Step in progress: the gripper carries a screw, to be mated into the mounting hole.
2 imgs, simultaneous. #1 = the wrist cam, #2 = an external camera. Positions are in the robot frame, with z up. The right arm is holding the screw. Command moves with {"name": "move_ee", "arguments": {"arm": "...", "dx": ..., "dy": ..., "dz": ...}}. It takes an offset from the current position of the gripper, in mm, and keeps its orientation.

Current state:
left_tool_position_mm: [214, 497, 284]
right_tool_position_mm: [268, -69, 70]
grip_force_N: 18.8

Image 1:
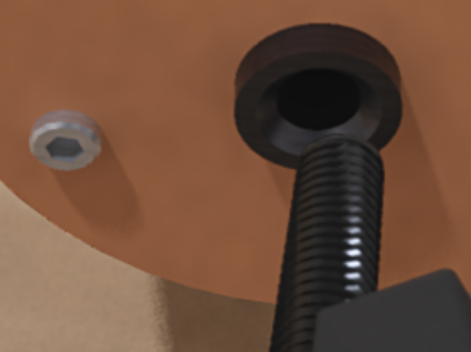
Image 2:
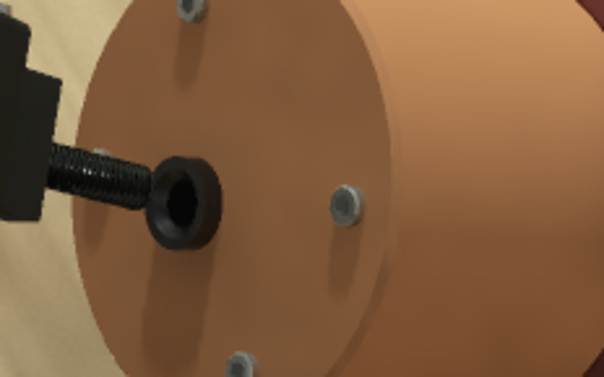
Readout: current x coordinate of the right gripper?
268
